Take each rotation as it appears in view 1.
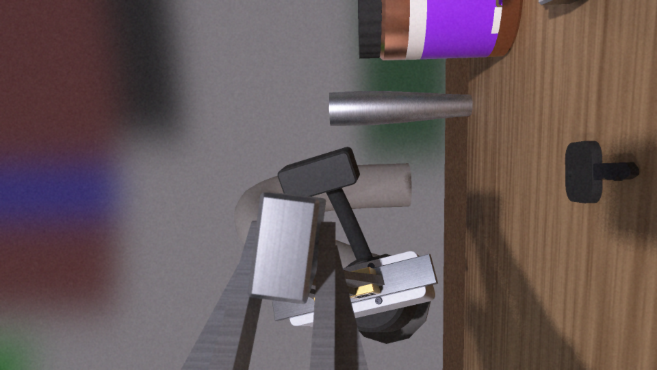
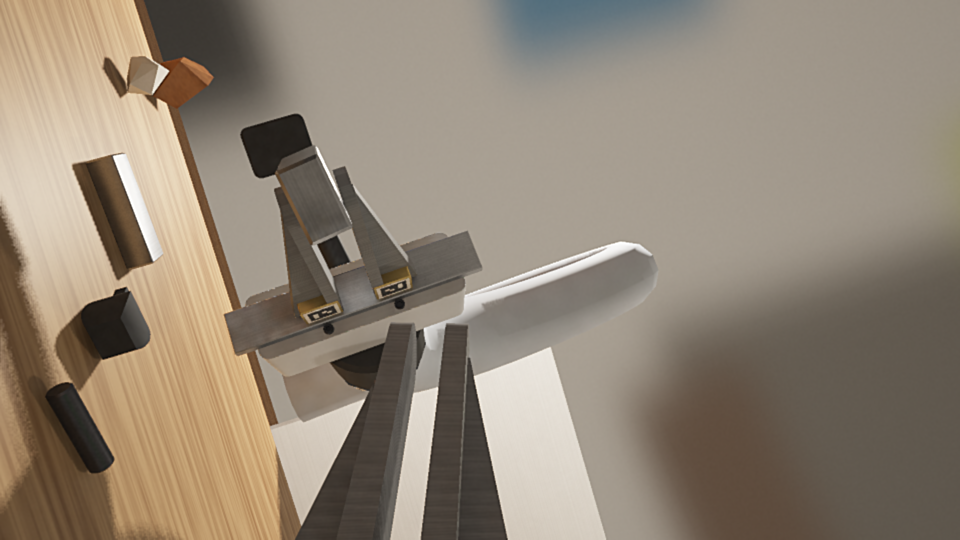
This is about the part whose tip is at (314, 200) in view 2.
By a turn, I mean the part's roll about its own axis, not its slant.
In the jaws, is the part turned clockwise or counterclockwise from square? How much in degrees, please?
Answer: clockwise, 6°
